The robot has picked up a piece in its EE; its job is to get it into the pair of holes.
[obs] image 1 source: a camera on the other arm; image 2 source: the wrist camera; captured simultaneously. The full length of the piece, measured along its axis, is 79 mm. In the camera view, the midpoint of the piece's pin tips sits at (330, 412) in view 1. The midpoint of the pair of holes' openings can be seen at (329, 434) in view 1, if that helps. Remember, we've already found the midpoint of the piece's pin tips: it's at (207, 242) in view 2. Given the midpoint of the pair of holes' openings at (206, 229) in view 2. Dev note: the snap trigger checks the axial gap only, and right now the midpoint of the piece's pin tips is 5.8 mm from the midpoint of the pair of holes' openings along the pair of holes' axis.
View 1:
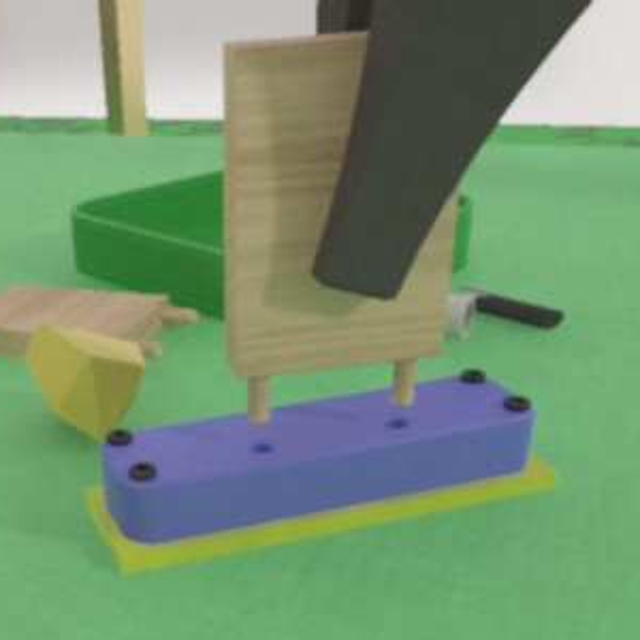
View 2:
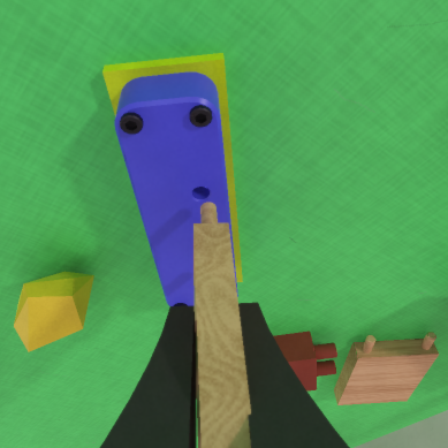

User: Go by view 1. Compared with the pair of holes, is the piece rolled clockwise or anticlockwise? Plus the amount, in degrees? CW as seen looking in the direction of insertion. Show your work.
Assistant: Across its tip, its midline runs from (247, 421) to (411, 402)
Matched to the pair of holes, that would run from (251, 426) to (407, 398)
So it's rolled about 7° clockwise
=> 7° clockwise
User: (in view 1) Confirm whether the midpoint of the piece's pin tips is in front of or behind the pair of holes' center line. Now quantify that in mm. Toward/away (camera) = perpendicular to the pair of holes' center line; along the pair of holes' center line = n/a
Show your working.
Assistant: View 1: tip at (330, 412), pair of holes at (329, 434)
View 2: tip at (207, 242), pair of holes at (206, 229)
Let g be the gap along the axis, d the offset away from view 1's camera, and s the offset to the right in view 1
s ≈ 0.0 mm
In view 1 it looks 5.2 mm out along the axis: 0.91 g + 0.42 d = 5.2
In view 2 it looks 0.1 mm across the axis (right is positive): -0.93 d + 0.37 s = 0.1
Solving: g = 5.8 mm, d = -0.1 mm
=> 0.1 mm in front
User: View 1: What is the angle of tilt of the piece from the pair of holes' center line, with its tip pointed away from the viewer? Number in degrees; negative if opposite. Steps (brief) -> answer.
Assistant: Tip at (330, 412)
50 mm back along its center line: (341, 191)
If it were straight, that would be at (339, 190)
The difference has a component of 0.6 px toward the viewer
At about 1.06 px/mm, that's 0.6 / 1.06 = 0.6 mm
Its tail end leans asin(0.6 / 50) = 1° that way, so its tip points away from the viewer
=> 1
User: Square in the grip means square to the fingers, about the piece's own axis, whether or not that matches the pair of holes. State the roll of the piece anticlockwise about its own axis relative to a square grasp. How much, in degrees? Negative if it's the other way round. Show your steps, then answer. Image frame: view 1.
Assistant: Across its tip, its midline runs from (247, 421) to (411, 402)
Square in the fingers, that would run from (249, 423) to (409, 400)
So it's rolled about 3° clockwise
=> -3
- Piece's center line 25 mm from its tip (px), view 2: (211, 305)
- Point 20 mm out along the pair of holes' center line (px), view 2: (208, 276)
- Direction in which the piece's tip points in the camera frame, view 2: [-0.07, -0.66, 0.75]
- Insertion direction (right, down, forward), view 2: [-0.06, -0.66, 0.75]
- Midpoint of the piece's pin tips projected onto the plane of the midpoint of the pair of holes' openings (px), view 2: (206, 229)
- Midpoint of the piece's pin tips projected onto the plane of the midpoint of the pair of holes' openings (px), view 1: (329, 434)
